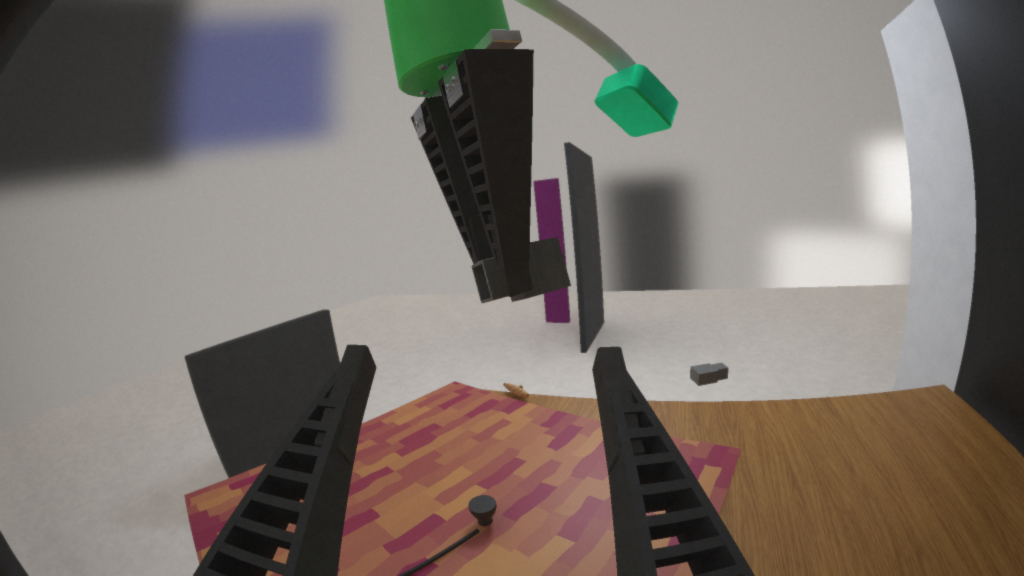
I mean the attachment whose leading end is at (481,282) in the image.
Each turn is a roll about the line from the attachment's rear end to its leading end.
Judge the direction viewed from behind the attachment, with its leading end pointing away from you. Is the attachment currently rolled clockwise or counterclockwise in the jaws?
Clockwise
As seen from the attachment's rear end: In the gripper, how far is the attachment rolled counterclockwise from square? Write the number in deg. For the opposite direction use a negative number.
-14
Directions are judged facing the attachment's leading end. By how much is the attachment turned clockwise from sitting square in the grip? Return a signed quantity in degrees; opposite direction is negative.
-14
